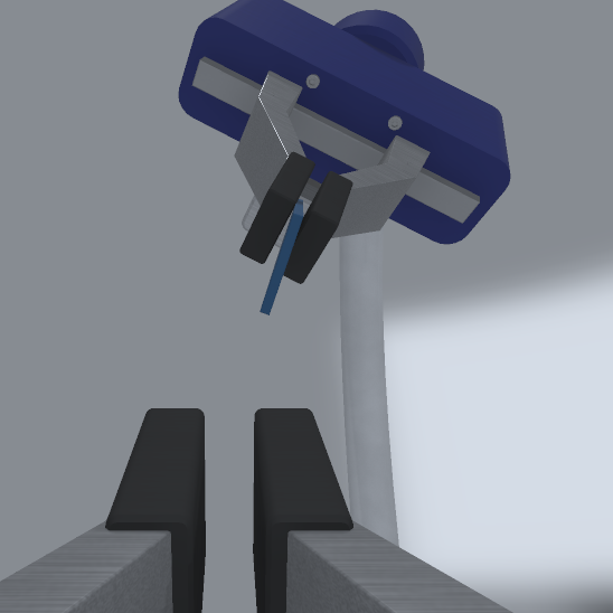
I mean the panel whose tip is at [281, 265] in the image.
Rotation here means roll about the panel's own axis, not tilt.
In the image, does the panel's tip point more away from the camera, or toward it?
toward
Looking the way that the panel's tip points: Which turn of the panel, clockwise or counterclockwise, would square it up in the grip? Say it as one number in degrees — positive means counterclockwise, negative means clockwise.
9
